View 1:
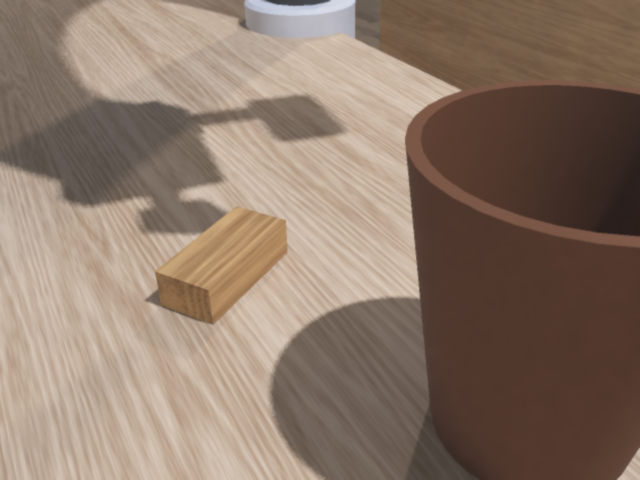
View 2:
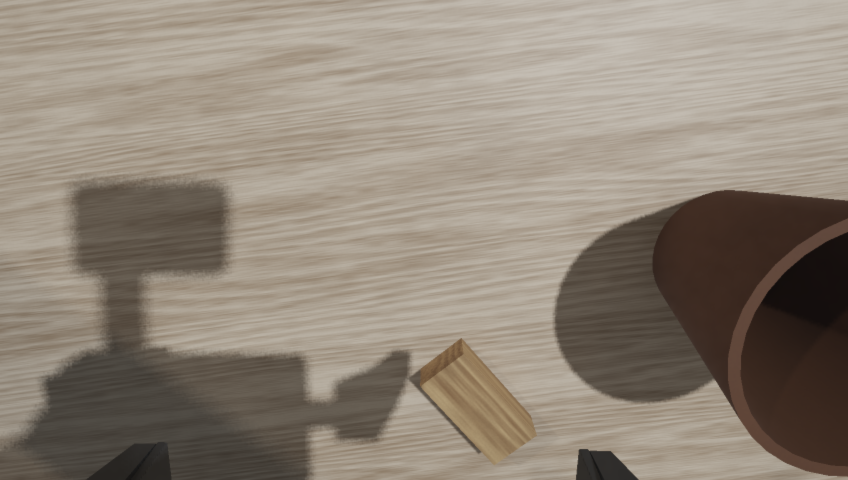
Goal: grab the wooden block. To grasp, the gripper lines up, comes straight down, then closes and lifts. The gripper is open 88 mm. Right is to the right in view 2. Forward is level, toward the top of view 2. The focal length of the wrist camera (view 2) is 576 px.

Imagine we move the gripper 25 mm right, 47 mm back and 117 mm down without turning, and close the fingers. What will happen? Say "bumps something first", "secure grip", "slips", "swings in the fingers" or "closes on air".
secure grip

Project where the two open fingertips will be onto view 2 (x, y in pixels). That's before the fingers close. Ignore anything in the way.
(355, 383) and (558, 386)

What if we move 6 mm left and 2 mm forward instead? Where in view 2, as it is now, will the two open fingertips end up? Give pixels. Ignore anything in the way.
(142, 454) and (549, 461)

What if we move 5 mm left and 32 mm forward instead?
(129, 323) and (565, 330)
